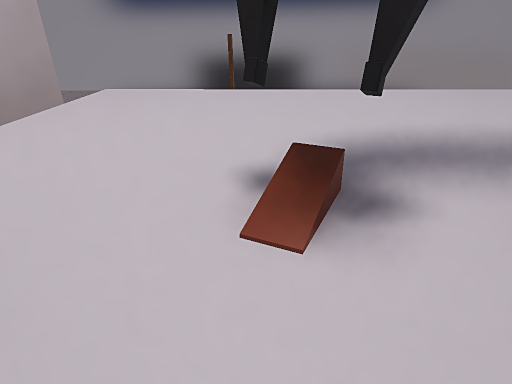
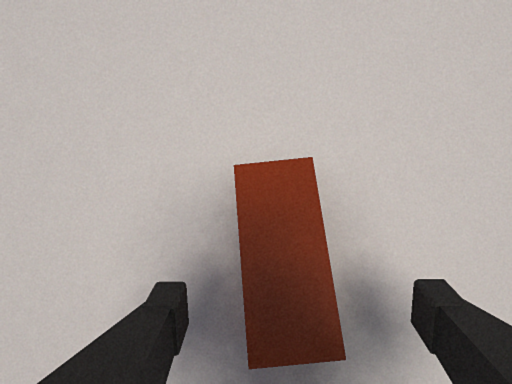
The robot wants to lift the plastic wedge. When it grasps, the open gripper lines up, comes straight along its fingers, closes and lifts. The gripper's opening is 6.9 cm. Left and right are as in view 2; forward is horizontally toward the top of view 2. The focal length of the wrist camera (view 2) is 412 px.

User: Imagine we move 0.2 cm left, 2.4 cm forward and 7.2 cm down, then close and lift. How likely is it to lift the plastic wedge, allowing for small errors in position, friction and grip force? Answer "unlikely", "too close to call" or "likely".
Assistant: likely

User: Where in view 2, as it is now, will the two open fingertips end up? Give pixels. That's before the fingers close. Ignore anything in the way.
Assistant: [211, 230] and [353, 228]

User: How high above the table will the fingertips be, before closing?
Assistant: 1.0 cm
